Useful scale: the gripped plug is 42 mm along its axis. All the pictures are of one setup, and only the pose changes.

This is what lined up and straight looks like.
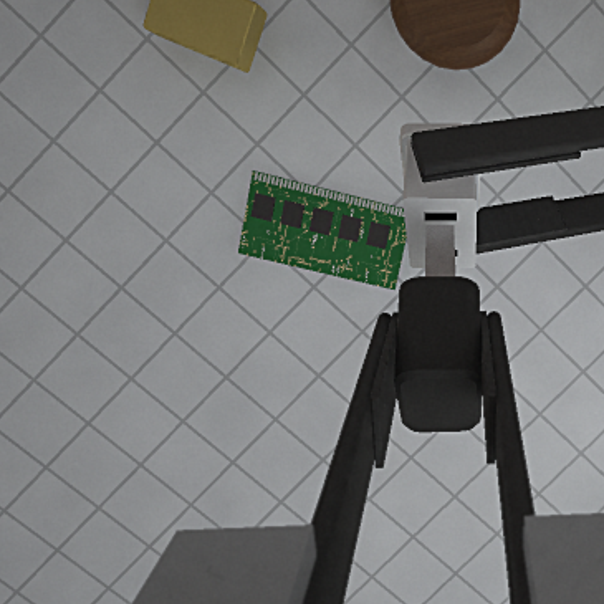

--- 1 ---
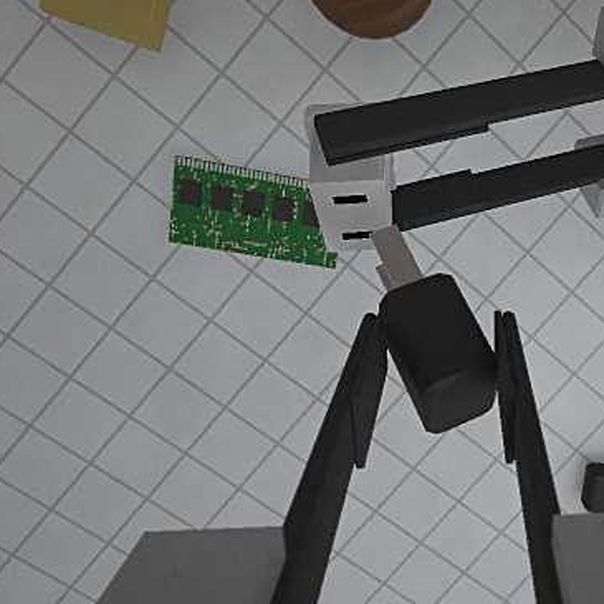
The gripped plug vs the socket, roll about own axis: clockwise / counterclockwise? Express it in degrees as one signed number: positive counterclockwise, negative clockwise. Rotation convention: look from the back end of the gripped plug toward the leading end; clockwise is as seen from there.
0
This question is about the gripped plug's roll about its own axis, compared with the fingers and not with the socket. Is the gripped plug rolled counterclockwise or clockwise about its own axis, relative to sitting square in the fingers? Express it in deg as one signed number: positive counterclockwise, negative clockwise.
-1
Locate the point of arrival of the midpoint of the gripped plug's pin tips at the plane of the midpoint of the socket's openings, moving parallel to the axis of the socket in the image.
x=383, y=214

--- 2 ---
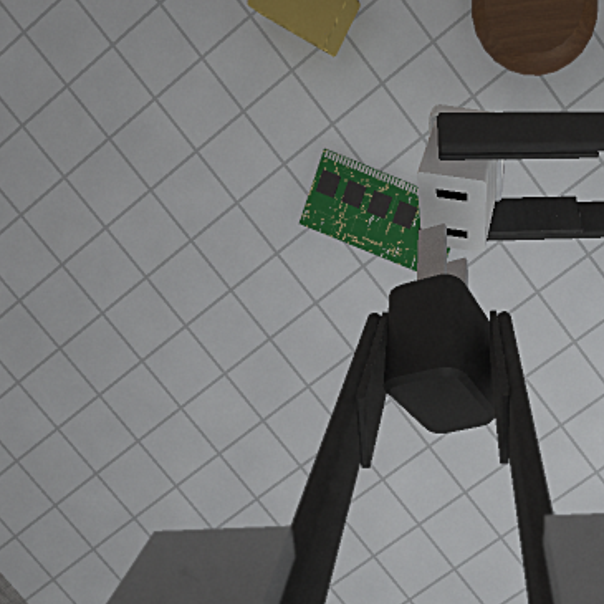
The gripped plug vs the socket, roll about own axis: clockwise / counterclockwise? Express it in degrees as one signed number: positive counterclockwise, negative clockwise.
+22
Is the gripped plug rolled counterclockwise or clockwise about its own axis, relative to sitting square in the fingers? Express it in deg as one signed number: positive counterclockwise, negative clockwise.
+22
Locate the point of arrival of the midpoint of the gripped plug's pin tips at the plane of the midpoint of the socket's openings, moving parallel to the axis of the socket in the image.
x=452, y=213

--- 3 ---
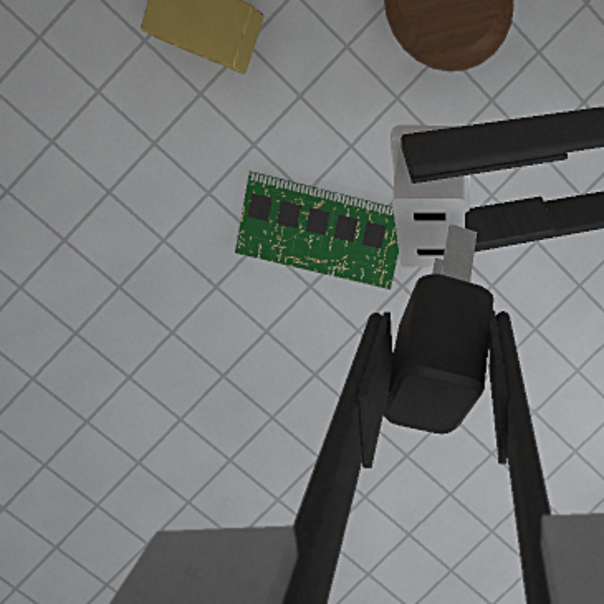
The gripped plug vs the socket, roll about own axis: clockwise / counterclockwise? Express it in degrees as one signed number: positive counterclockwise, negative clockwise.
-17
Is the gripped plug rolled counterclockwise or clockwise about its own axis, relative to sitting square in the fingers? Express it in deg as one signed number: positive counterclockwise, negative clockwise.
-17
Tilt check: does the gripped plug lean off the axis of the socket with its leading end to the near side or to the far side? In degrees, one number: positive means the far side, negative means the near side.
0
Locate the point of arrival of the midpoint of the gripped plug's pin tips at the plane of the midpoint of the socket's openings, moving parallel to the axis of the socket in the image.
x=455, y=228

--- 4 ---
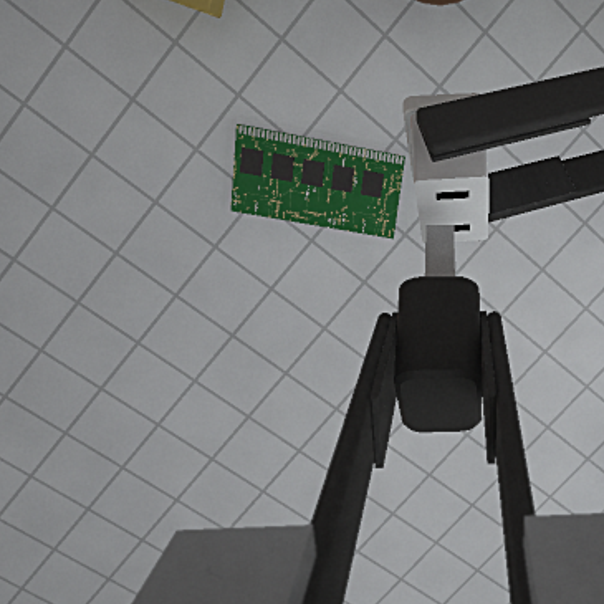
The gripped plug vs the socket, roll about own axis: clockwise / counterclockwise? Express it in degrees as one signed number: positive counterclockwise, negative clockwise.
-1
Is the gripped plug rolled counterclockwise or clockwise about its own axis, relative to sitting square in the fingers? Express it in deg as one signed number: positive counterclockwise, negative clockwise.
0
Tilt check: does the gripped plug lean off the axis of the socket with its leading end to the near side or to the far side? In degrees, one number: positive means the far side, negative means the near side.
+7
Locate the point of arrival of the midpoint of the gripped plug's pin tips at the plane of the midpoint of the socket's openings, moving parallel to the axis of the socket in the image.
x=439, y=222

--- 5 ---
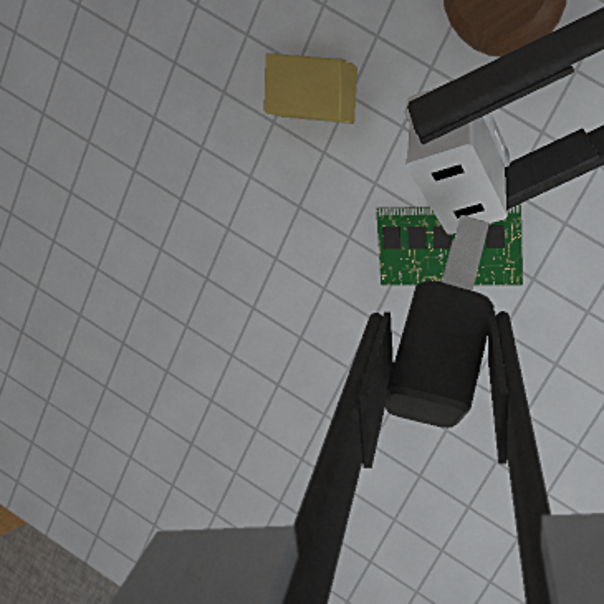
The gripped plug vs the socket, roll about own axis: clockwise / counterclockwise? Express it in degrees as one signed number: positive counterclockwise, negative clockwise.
-34
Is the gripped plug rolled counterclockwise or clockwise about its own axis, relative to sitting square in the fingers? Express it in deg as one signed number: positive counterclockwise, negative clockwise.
-9
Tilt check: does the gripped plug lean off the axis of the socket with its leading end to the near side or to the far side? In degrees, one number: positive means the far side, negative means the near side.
-17
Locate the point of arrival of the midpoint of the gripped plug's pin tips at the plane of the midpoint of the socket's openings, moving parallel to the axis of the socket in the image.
x=470, y=192

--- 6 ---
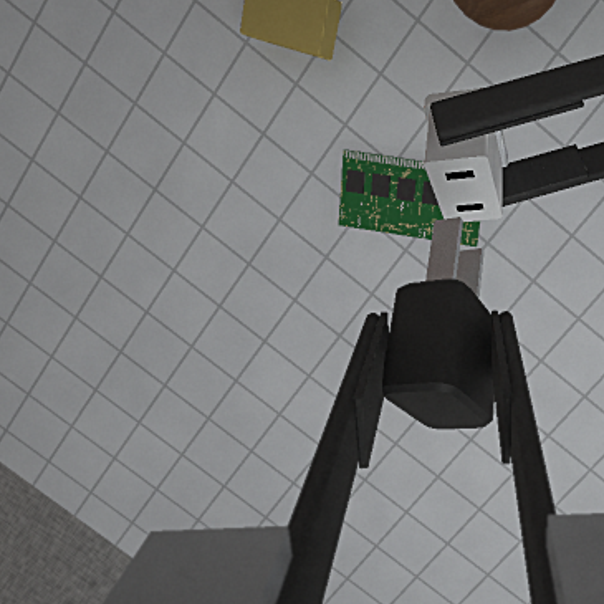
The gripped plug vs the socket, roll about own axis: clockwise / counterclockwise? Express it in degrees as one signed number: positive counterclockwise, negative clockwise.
+10
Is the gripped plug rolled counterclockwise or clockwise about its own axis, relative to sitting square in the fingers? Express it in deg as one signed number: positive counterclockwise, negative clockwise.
+23
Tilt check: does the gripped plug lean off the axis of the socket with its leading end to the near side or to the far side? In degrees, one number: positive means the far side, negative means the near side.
-5
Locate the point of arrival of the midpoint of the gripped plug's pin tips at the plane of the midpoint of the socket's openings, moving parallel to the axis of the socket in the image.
x=464, y=154

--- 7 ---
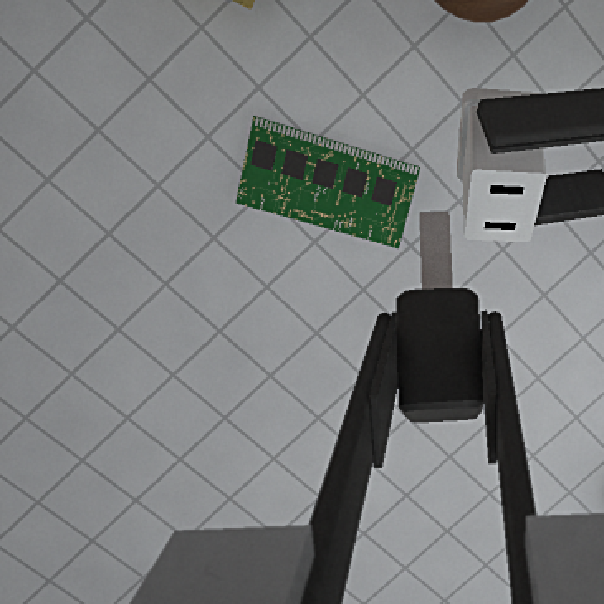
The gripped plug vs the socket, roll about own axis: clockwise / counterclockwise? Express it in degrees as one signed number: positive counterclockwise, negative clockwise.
+4
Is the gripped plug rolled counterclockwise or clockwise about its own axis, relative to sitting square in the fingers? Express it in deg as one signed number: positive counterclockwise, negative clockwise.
0
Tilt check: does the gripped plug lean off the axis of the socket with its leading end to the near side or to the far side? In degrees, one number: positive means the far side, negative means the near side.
-16
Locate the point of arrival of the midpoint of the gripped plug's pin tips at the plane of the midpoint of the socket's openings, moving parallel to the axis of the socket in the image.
x=435, y=204
